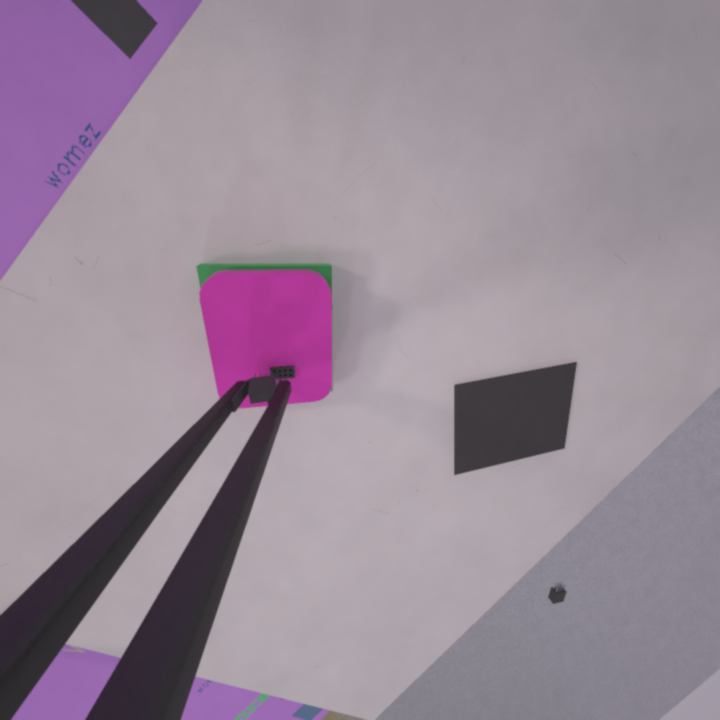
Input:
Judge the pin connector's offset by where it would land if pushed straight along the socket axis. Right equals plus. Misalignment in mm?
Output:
-8.5 mm
